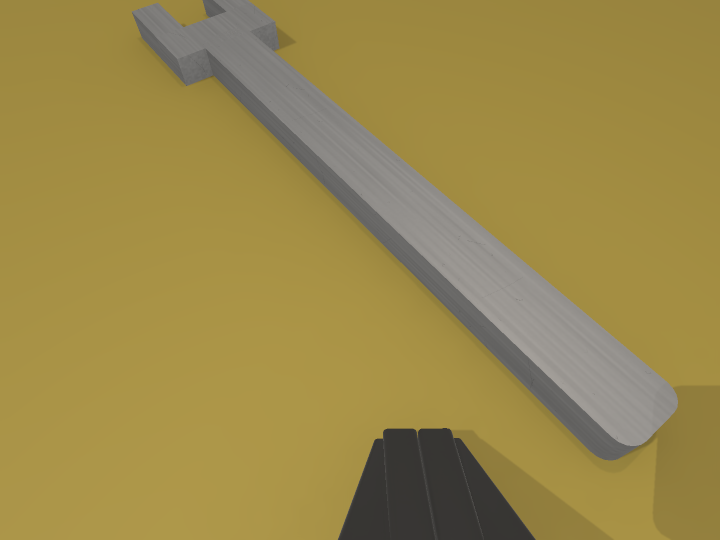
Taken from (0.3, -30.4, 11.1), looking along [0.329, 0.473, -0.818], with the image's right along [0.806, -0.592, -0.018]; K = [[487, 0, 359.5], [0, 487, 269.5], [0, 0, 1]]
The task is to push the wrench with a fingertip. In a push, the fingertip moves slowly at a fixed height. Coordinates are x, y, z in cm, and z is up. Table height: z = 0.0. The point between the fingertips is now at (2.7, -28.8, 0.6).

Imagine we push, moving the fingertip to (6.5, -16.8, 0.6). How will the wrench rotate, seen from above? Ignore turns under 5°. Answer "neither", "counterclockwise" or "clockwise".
neither
